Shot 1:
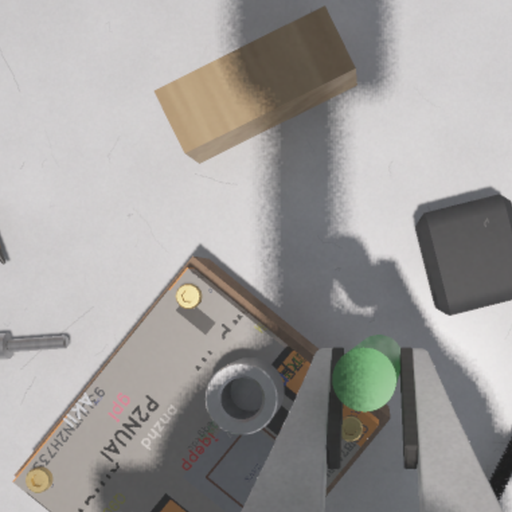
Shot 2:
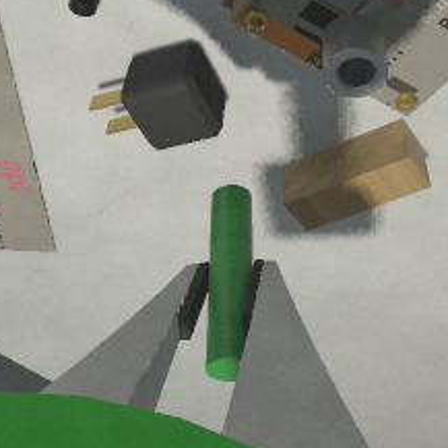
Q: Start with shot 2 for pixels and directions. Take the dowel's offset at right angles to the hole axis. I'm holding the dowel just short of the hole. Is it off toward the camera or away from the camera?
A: It's off away from the camera.
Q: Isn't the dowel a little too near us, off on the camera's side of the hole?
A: No
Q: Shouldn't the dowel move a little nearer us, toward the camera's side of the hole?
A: Yes
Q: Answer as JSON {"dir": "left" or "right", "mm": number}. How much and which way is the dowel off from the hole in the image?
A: {"dir": "left", "mm": 33}
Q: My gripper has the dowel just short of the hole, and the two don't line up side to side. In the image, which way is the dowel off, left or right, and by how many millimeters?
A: Left, 33 mm
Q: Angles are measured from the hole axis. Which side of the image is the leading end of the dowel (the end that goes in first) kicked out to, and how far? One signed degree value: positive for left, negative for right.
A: 4°
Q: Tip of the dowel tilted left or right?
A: Left
